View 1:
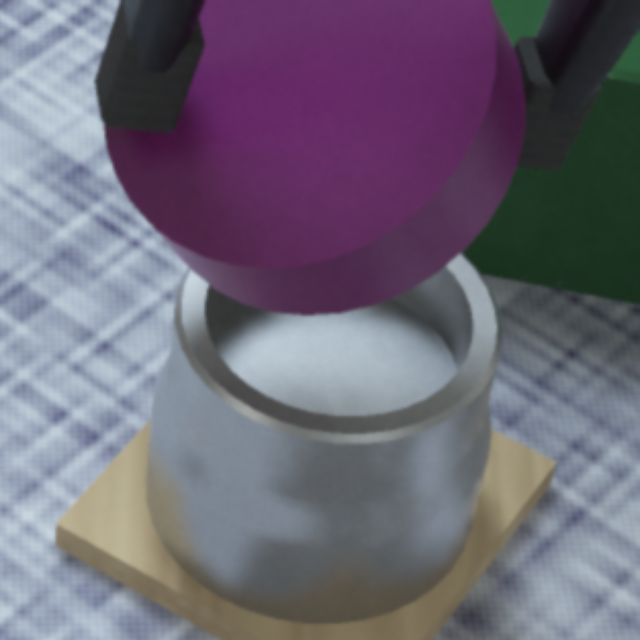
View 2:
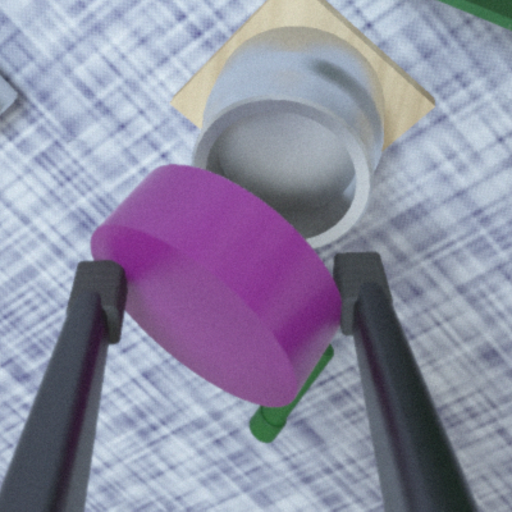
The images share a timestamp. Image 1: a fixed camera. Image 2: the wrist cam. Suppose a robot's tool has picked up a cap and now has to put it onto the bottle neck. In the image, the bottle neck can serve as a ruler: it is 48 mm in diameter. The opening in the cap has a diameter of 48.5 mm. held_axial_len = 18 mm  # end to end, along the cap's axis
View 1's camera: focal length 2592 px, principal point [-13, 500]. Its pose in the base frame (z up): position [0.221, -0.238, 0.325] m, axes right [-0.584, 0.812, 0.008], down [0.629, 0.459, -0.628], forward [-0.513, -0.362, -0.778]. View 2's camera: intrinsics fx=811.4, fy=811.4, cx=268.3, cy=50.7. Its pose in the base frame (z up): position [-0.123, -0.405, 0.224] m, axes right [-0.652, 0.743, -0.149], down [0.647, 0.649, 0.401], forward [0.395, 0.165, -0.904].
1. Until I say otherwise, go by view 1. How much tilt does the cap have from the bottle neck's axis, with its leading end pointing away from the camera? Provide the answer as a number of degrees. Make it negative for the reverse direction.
25

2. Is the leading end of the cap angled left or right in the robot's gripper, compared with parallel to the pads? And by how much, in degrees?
right, 36°

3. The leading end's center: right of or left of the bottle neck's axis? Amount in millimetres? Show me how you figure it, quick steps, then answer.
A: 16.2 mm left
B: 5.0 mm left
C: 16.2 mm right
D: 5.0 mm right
Leading end at [331, 133], bottle neck at [338, 314]
Gap along the axis ≈ 34.6 mm
Pushed straight on, it lands at [305, 306]
Its miss has a component of 34.1 px left
Scale that way ≈ 6.86 px/mm
Offset = 34.1 / 6.86 = 5.0 mm
So: B

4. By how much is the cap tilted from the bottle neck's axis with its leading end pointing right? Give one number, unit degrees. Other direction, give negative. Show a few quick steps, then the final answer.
Leading end at [331, 133]
10 mm back along its center line: [311, 103]
If it were straight, that would be at [339, 78]
The difference has a component of 24.6 px left
At about 7.54 px/mm, that's 24.6 / 7.54 = 3.3 mm
Its rear end leans asin(3.3 / 10) = 19° that way, so its leading end points right
So: 19

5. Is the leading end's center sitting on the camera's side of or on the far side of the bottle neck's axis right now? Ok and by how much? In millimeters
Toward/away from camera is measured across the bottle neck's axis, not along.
far side, 0.6 mm
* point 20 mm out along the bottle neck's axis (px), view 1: [354, 217]
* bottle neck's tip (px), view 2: [280, 178]
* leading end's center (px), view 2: [238, 254]
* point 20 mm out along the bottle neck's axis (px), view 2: [268, 224]
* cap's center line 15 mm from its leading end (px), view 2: [197, 306]
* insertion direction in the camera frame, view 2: [0.15, -0.40, 0.90]
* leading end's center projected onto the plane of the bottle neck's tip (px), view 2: [262, 170]

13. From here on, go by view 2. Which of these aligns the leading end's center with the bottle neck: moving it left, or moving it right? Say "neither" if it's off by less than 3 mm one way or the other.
right

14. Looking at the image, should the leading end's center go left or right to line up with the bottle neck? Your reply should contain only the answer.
right
